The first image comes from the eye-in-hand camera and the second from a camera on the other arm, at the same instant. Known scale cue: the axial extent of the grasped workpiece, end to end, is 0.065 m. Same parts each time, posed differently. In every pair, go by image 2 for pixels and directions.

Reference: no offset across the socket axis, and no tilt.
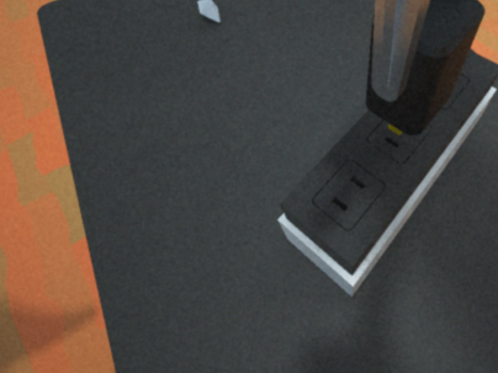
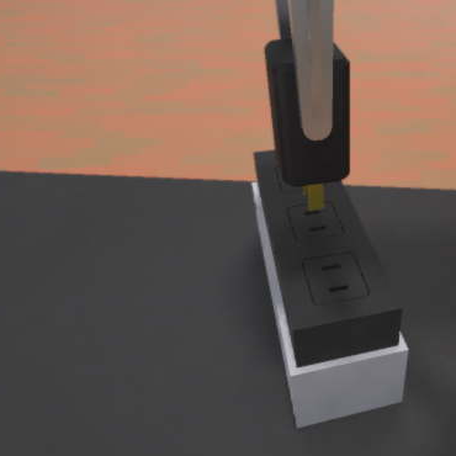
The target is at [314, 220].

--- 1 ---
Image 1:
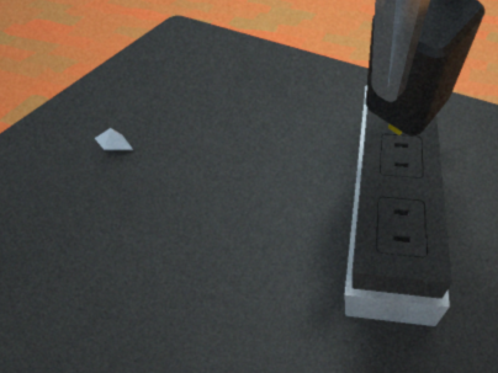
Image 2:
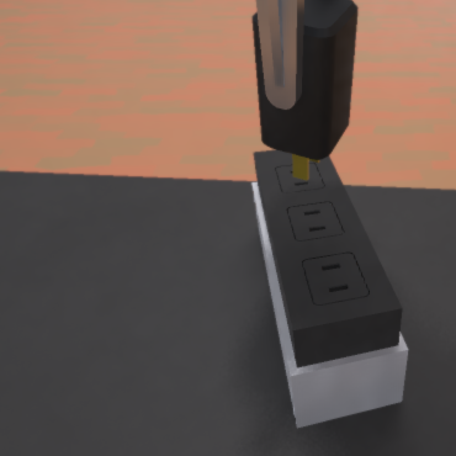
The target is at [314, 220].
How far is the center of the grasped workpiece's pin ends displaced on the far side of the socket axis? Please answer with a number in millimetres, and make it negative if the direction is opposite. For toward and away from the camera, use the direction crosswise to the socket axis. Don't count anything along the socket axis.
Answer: -2.4

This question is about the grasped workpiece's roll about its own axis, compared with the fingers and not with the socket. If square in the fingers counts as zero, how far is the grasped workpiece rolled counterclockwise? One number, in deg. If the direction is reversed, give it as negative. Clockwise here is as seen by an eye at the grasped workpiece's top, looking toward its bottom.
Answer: 0.0

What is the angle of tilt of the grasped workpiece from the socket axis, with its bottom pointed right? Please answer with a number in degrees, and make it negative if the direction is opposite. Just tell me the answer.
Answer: -3.1
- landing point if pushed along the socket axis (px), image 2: [310, 223]

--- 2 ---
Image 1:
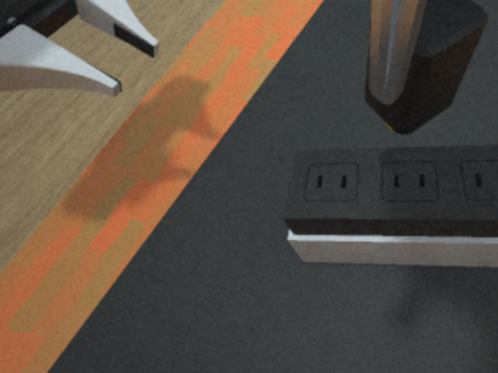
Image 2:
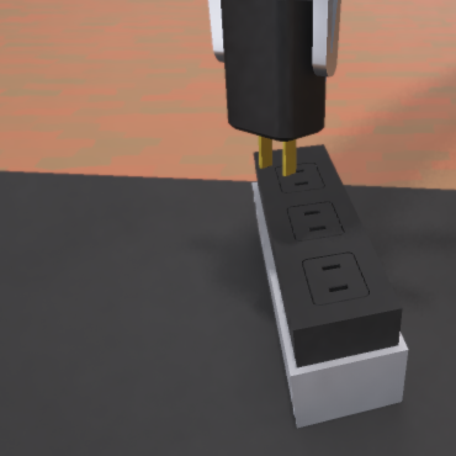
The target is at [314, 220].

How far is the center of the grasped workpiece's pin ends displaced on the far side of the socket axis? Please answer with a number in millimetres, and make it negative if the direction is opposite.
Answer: -3.9

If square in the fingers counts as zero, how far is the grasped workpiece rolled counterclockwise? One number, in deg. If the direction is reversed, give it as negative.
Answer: -14.1

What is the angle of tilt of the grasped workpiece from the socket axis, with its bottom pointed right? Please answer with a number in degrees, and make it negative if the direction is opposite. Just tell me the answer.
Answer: -4.6
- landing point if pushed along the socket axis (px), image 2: [283, 227]

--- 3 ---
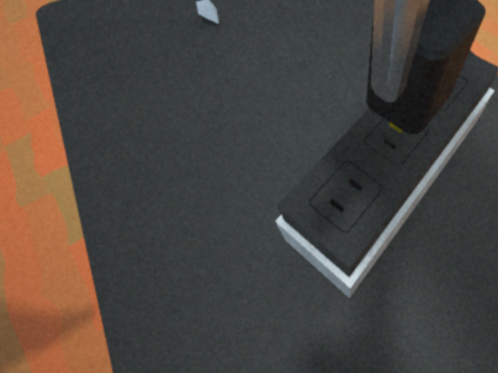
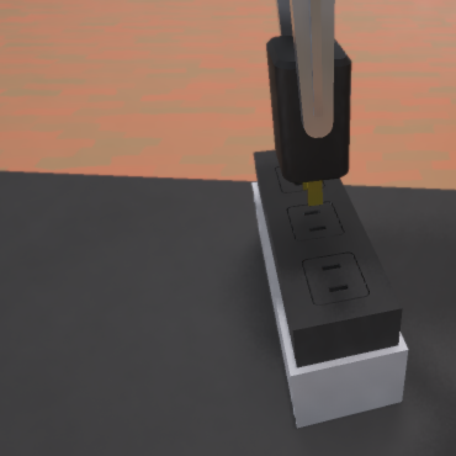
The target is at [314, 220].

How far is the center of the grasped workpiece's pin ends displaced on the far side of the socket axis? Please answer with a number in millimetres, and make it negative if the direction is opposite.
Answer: +2.7

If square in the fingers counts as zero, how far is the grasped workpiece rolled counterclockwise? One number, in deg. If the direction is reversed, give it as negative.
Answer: 0.0

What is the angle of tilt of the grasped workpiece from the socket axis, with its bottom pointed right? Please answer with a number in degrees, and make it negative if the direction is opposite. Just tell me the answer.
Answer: -1.0
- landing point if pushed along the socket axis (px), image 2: [313, 216]

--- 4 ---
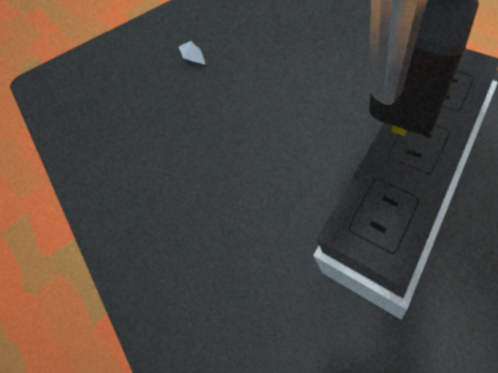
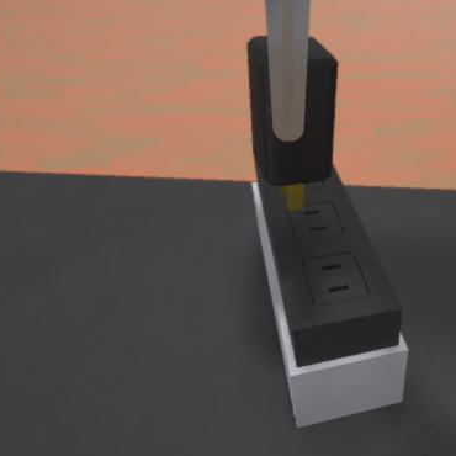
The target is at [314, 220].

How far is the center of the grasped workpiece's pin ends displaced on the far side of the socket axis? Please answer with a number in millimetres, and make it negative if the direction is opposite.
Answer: -1.3

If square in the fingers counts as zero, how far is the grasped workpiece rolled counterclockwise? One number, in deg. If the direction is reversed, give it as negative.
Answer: +16.6

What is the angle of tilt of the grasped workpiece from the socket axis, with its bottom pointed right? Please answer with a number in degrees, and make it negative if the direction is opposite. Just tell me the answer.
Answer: -4.2
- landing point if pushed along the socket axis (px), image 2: [293, 223]

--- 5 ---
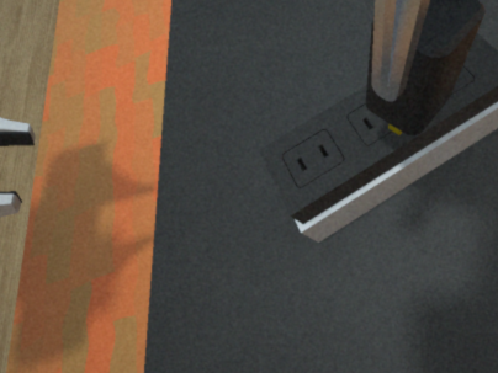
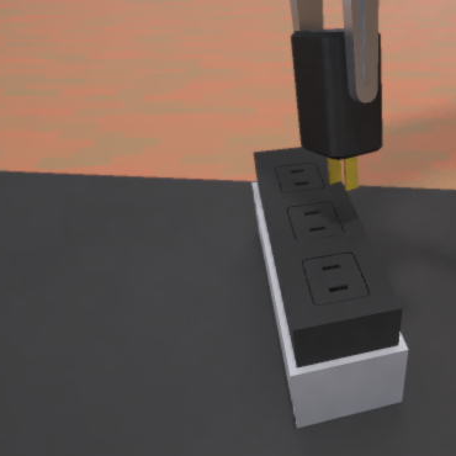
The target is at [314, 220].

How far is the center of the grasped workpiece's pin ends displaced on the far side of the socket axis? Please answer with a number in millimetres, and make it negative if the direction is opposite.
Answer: +8.5

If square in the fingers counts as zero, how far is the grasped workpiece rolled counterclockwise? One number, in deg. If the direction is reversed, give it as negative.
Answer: 0.0

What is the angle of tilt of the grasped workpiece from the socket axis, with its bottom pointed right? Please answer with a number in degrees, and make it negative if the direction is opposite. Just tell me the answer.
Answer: +2.2
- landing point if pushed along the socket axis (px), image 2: [343, 208]
